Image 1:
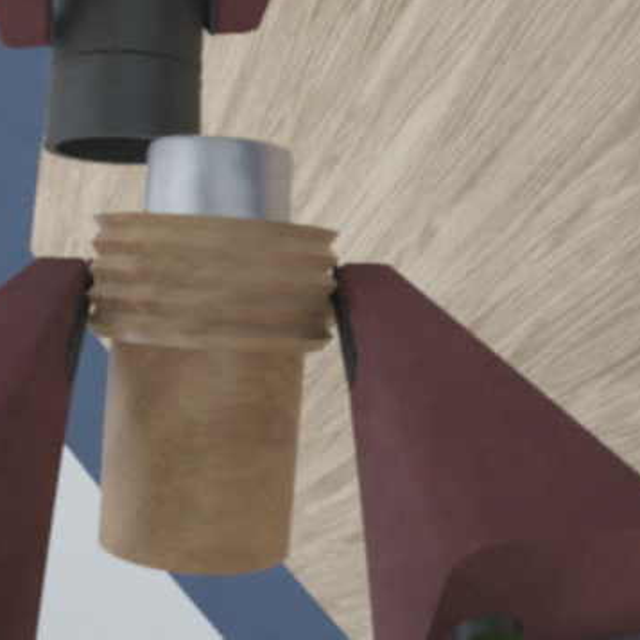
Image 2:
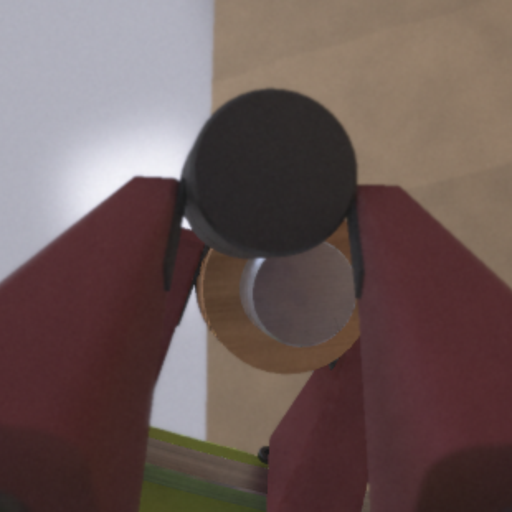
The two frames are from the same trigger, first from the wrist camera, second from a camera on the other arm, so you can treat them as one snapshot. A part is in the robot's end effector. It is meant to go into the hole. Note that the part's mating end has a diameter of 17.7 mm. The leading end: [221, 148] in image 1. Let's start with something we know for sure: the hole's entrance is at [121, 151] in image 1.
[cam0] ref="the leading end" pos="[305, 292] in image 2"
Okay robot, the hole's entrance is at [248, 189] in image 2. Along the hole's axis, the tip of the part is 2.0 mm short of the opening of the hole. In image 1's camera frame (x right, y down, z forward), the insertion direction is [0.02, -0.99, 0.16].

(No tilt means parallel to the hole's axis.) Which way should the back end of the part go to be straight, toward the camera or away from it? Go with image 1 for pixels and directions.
Toward the camera, by 2°.
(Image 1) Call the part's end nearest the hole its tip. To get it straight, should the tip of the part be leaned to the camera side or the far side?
Lean it 2° to the far side.
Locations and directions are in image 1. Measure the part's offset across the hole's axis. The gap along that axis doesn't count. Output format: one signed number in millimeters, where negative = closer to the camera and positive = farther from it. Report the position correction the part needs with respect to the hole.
13
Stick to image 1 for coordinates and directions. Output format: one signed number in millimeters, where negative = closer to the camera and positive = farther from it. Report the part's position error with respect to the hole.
-13
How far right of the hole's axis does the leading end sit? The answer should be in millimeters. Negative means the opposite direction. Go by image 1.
13
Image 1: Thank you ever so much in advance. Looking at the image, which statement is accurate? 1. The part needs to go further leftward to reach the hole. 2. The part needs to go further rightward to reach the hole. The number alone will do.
1
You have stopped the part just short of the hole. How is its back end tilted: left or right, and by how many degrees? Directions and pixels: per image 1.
Left, 3°
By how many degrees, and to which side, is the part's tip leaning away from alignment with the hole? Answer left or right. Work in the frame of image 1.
3 degrees, right
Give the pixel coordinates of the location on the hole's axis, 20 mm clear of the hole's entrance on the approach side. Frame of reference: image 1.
[116, 298]
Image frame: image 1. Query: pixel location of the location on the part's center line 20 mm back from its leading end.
[210, 314]
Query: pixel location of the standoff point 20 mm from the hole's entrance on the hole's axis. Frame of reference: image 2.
[232, 200]
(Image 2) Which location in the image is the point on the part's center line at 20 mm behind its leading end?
[277, 283]
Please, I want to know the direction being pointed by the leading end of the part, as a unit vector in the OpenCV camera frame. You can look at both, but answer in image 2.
[0.21, -0.15, -0.97]
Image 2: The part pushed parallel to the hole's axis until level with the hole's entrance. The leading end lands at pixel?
[308, 293]
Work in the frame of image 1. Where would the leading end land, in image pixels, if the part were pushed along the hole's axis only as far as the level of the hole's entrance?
[221, 132]
